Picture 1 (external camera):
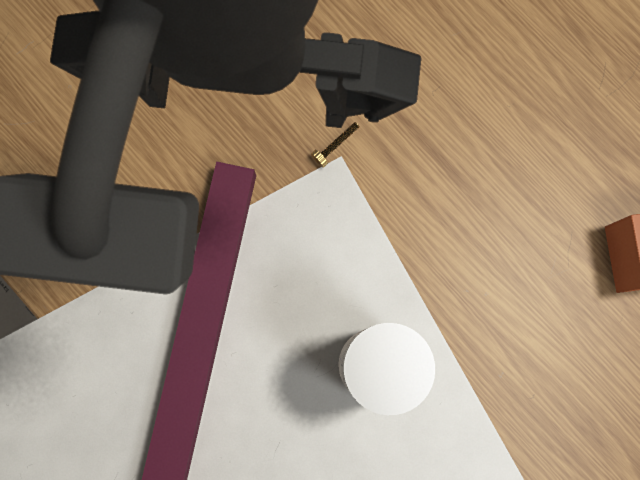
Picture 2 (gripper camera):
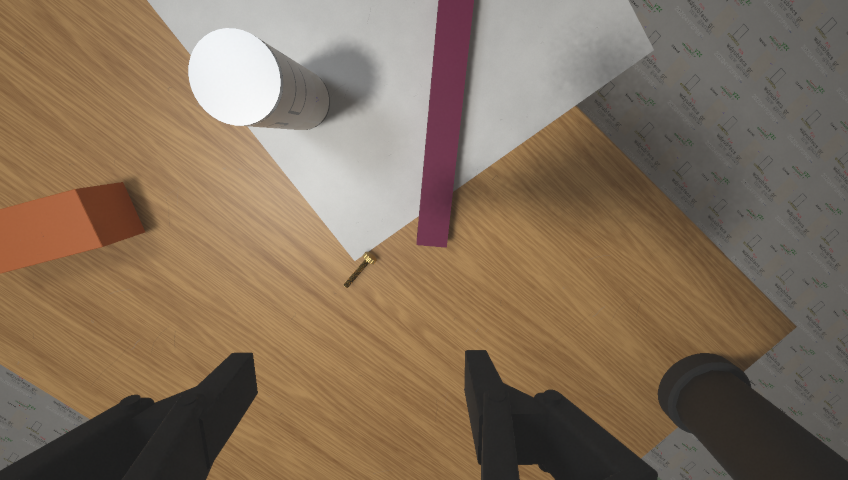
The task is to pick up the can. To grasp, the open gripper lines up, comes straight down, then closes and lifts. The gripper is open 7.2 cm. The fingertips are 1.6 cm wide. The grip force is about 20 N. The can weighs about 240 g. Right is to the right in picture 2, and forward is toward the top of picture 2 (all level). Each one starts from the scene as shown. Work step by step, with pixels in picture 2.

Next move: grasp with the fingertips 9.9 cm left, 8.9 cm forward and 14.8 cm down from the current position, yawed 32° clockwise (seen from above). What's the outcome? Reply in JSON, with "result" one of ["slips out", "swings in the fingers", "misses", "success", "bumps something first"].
Open fingertips: (181, 89) and (283, 150)
Their height above the table: 11.3 cm
Way in: clear.
The fingers overlap it by 2.1 cm from their tips.
They meet a corner or a slope.
That's too steep for friction to hold.
Answer: {"result": "slips out"}

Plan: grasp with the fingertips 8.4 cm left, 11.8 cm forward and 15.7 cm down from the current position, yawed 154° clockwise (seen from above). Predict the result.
Open fingertips: (211, 101) and (306, 49)
Their height above the table: 10.4 cm
Way in: clear.
The fingers overlap it by 3.0 cm from their tips.
Width at the pads: 5.3 cm
Once gripped, the pads press on it head-on.
Weight: about 240 g
Center of mass: (275, 91), 0.4 cm horizontally from the middle of where it's gripped
The pads can hold that.
Answer: It's held firmly, and lifts cleanly.

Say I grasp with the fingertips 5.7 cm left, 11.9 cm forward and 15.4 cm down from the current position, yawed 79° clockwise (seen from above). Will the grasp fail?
Open fingertips: (282, 12) and (313, 129)
Their height above the table: 10.6 cm
Way in: clear.
The fingers overlap it by 2.8 cm from their tips.
They meet a corner or a slope.
That's too steep for friction to hold.
Answer: Yes.

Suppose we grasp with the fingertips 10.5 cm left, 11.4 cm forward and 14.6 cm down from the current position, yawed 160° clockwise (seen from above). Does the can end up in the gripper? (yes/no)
Open fingertips: (168, 101) and (271, 58)
Their height above the table: 11.4 cm
Way in: a finger hits the can at (253, 37).
Answer: no

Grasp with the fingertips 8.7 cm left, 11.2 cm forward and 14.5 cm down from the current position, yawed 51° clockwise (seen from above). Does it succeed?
Open fingertips: (204, 34) and (287, 129)
Their height above the table: 11.5 cm
Way in: clear.
The fingers overlap it by 1.9 cm from their tips.
Width at the pads: 5.2 cm
Once gripped, the pads press on it head-on.
Weight: about 240 g
Center of mass: (275, 91), 0.1 cm horizontally from the middle of where it's gripped
The pads can hold that.
Answer: Yes
